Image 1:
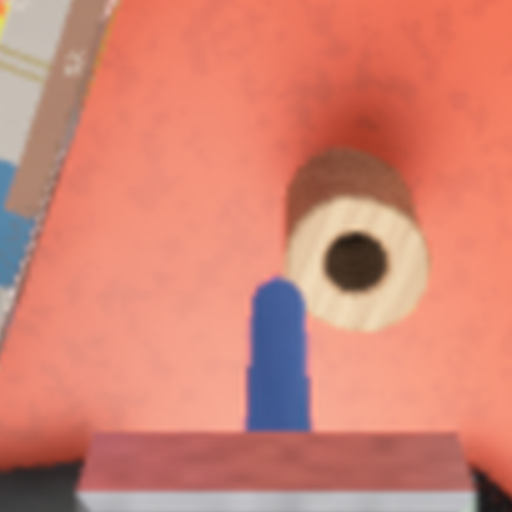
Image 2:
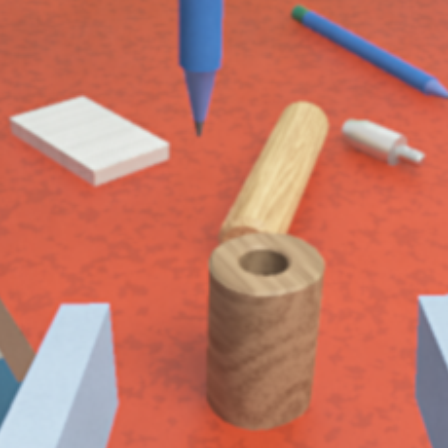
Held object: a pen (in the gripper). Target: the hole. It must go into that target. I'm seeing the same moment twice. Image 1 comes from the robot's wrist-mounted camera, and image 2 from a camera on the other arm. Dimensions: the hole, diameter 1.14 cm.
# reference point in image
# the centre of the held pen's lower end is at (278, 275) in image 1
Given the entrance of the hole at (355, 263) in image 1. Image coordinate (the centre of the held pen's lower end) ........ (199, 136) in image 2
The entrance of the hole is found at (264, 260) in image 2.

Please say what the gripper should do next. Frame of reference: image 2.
Move the pen 14.7 mm to the right and 6.4 mm away from the viewer. Then guide it straight in.
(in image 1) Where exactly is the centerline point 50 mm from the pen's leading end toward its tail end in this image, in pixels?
(278, 388)
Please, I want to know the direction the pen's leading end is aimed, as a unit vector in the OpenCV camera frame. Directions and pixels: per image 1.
[0.00, -0.38, 0.92]
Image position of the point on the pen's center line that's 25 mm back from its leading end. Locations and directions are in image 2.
(200, 14)
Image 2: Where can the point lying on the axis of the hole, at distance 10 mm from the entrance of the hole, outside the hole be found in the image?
(266, 222)
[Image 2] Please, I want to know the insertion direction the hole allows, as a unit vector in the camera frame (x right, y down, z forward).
[-0.05, 0.84, 0.54]
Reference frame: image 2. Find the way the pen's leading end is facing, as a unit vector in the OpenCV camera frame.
[-0.05, 0.84, 0.54]
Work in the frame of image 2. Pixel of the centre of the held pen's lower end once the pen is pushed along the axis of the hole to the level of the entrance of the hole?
(197, 273)
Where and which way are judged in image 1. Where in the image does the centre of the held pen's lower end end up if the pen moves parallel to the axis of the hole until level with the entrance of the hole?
(277, 220)
